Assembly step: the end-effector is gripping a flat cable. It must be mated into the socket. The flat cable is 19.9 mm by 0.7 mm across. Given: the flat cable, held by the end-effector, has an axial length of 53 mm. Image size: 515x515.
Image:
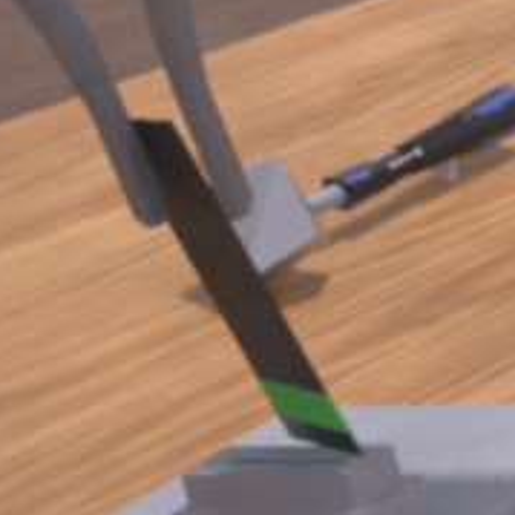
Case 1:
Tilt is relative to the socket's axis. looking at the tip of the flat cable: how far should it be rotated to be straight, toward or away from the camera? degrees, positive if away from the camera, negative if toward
-7°
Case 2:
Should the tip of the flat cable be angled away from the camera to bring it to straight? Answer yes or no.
no
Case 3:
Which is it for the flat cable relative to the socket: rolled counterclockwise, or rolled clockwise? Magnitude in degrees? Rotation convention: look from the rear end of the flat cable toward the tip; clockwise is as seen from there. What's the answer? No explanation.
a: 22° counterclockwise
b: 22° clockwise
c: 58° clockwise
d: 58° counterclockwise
b
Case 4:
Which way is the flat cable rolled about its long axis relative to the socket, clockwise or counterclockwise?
clockwise
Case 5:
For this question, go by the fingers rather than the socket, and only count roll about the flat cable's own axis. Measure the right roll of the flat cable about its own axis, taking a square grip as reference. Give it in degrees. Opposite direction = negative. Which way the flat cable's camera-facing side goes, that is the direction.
-22
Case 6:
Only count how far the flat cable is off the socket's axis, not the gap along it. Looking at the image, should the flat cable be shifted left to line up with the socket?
Yes
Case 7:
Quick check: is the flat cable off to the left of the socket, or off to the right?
It's off to the right.
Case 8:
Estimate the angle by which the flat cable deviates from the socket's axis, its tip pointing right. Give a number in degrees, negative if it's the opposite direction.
15
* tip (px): (326, 445)
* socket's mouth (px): (285, 459)
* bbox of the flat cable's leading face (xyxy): [290, 434, 363, 456]
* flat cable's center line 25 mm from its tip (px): (239, 293)
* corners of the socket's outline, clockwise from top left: (224, 462), (232, 457), (347, 457), (340, 462)
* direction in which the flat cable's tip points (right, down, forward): [0.47, 0.86, 0.20]
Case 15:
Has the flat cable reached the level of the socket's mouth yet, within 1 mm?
yes
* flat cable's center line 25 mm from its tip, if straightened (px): (281, 271)
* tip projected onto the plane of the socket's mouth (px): (327, 449)
